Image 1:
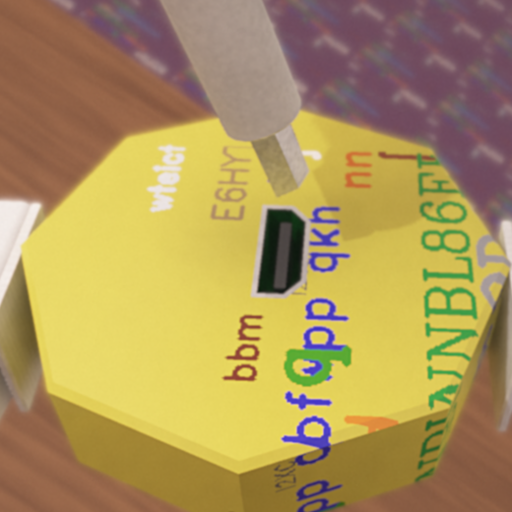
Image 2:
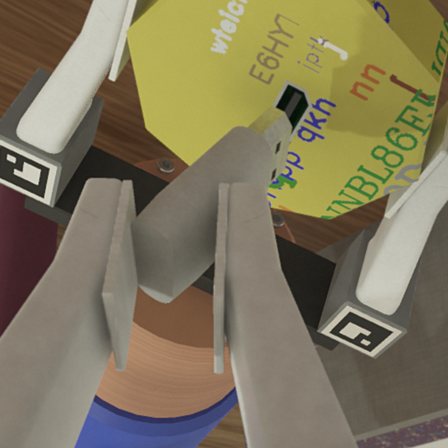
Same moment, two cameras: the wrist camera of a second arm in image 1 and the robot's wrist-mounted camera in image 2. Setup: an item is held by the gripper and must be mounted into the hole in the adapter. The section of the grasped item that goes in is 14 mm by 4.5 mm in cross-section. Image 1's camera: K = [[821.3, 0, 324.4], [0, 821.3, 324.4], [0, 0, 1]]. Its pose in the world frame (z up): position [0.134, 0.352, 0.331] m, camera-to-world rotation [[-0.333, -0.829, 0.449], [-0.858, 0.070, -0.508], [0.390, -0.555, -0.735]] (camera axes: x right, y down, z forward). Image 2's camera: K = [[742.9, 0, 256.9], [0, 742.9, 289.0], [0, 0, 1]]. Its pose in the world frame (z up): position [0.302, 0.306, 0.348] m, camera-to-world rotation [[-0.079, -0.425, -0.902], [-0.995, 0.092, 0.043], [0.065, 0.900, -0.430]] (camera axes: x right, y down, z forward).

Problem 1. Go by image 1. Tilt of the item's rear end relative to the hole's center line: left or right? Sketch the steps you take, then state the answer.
Tip at (282, 155)
10 mm back along its center line: (252, 85)
If it were straight, that would be at (280, 82)
The difference has a component of 28.5 px left
At about 9.31 px/mm, that's 28.5 / 9.31 = 3.1 mm
Its rear end leans asin(3.1 / 10) = 18° that way, so its tip points right
Final answer: left

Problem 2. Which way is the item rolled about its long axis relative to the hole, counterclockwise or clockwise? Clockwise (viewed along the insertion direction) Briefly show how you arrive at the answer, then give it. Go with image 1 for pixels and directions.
Across its tip, its midline runs from (265, 163) to (300, 148)
Matched to the hole, that would run from (264, 159) to (301, 151)
So it's rolled about 17° counterclockwise
Final answer: counterclockwise

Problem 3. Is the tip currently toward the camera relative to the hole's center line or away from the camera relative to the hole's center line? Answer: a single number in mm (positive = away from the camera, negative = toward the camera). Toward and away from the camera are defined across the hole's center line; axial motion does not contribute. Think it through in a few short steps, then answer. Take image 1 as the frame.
Image 1: tip at (282, 155), hole at (282, 249)
Image 2: tip at (278, 142), hole at (286, 116)
Let g be the gap along the axis, d the offset away from image 1's camera, and s the offset to the right in image 1
s ≈ 0.4 mm
In image 1 it looks 10.9 mm out along the axis: 0.7 g + 0.71 d = 10.9
In image 2 it looks 4.6 mm out along the axis: 0.7 g - 0.71 d = 4.6
Solving: g = 11.1 mm, d = 4.4 mm
Final answer: 4.4

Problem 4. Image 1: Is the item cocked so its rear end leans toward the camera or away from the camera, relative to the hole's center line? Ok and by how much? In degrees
away, 1 degree

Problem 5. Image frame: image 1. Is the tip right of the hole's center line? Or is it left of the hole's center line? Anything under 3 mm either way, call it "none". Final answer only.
none
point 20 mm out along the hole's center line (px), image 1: (277, 116)
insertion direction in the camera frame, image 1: [-0.01, 0.63, 0.77]
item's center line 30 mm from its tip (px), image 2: (171, 244)
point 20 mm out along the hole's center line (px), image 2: (254, 193)
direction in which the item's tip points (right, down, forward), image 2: [0.56, -0.63, 0.55]
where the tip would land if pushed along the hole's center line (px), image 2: (295, 100)
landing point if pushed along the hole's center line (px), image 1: (285, 224)

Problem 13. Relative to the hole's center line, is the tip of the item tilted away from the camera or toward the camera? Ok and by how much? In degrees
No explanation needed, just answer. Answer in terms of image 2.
away, 1 degree

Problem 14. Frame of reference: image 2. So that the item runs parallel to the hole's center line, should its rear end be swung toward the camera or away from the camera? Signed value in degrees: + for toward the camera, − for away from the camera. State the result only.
-1
